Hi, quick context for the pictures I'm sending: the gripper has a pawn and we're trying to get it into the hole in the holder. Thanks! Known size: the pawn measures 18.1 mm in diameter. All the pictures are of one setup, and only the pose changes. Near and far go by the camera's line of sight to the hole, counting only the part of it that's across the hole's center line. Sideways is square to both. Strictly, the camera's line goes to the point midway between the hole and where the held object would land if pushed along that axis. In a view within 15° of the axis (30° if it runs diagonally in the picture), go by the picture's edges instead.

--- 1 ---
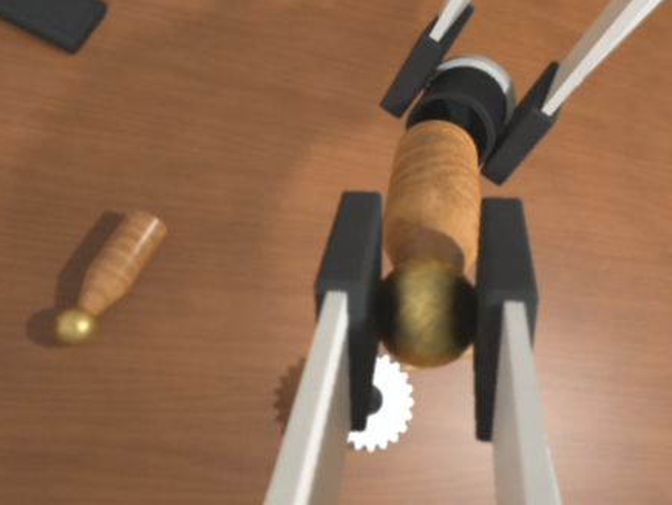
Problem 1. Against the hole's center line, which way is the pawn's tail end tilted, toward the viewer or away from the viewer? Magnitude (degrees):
toward, 7°
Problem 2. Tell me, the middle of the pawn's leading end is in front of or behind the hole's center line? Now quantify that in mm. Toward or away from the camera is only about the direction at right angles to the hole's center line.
0.0 mm
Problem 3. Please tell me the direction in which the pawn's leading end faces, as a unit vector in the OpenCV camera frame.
[0.09, -0.44, 0.90]

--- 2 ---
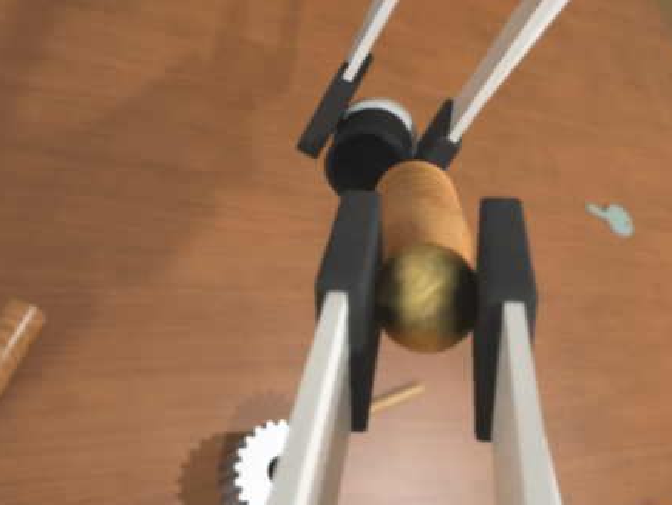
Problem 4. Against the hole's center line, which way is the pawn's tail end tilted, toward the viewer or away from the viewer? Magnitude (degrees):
toward, 9°
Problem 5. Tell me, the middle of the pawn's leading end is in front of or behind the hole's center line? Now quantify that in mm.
in front, 3.1 mm
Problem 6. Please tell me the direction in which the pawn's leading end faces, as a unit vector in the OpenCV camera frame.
[0.01, -0.20, 0.98]

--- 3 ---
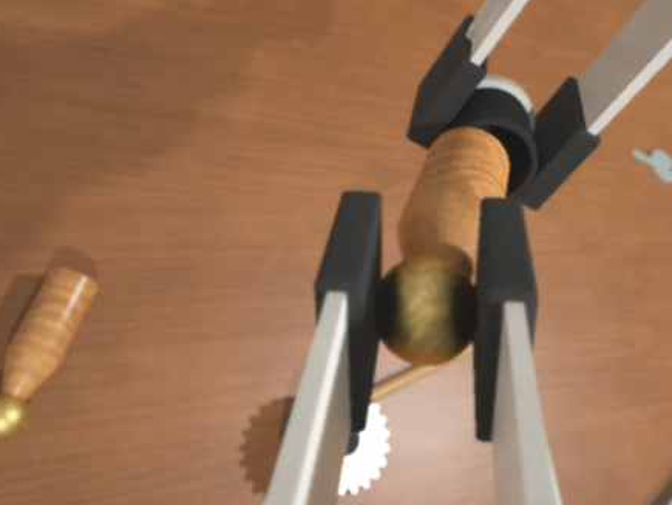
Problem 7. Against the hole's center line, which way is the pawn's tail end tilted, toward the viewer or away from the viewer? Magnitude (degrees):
toward, 4°
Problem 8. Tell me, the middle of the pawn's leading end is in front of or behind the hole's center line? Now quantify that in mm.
in front, 0.8 mm
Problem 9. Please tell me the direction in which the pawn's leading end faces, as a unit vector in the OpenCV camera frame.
[0.23, -0.40, 0.89]

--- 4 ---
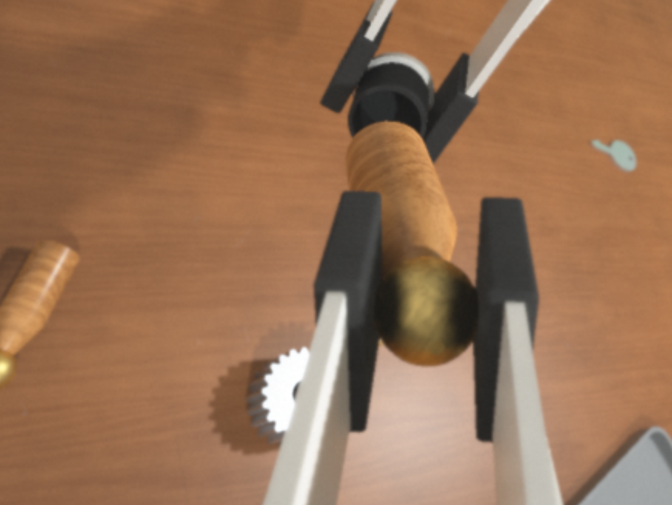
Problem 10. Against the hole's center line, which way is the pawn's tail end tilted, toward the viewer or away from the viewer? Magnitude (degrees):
toward, 3°
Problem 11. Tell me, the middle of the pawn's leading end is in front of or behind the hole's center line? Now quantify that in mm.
in front, 5.7 mm
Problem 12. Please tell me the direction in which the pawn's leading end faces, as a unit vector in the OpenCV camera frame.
[-0.12, -0.43, 0.90]

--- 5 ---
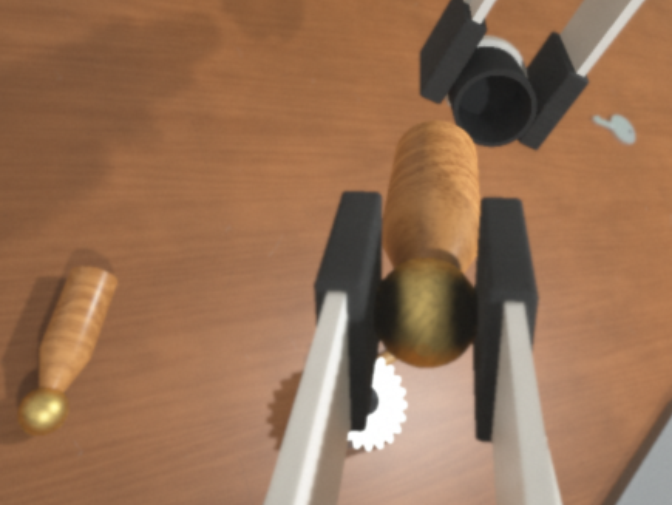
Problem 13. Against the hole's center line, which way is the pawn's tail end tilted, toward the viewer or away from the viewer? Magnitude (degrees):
toward, 2°
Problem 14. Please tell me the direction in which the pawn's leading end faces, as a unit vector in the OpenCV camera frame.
[0.09, -0.44, 0.90]

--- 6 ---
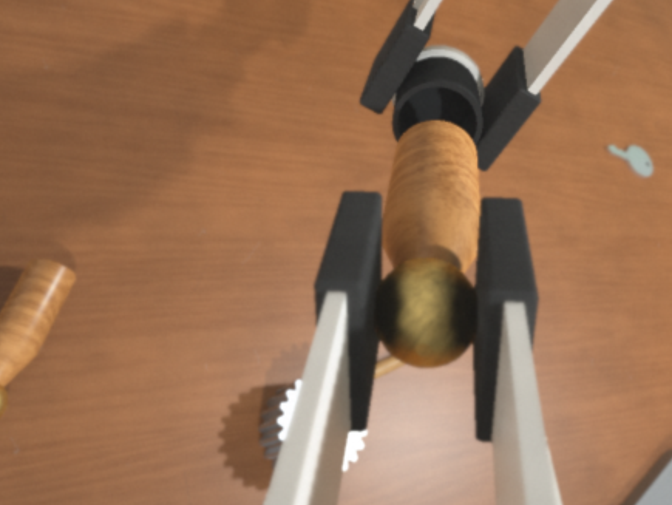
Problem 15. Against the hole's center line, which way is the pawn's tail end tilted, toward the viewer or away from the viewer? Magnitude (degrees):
away, 1°
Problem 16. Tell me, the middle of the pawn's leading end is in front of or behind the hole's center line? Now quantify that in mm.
behind, 3.1 mm
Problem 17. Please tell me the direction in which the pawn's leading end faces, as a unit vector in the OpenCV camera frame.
[0.09, -0.44, 0.90]

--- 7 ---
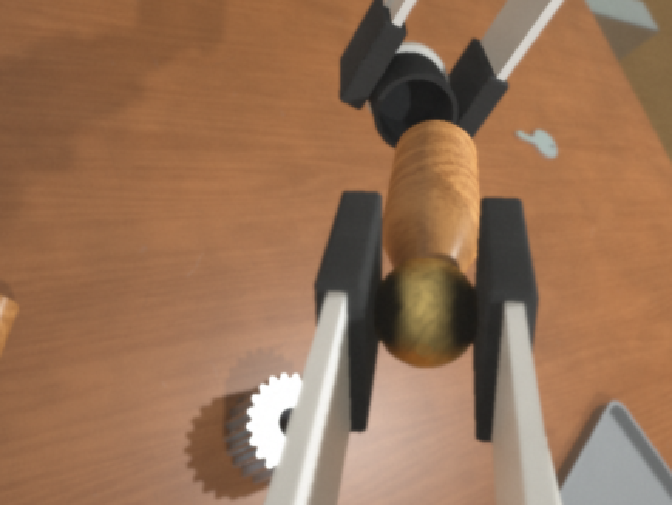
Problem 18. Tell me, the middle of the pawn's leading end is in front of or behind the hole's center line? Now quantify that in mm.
behind, 1.7 mm
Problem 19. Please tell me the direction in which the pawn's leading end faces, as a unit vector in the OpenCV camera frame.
[0.09, -0.44, 0.90]

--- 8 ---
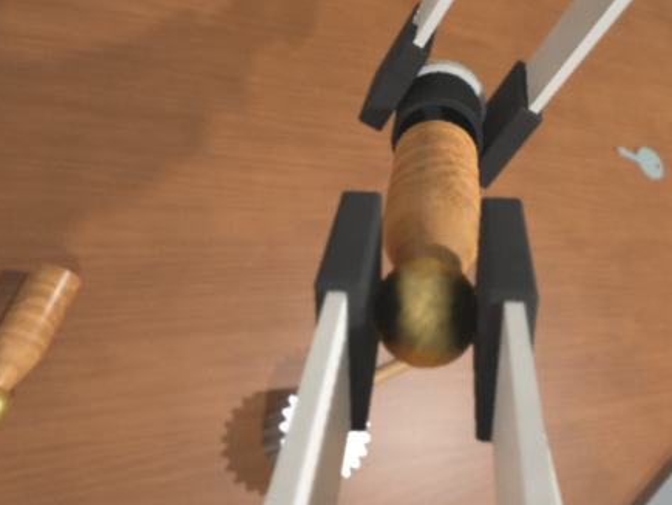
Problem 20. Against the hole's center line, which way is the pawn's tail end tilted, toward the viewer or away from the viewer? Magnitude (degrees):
0°
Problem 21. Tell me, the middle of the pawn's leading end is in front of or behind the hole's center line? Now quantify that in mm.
0.0 mm
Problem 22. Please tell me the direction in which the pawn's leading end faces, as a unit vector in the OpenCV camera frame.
[0.09, -0.44, 0.90]
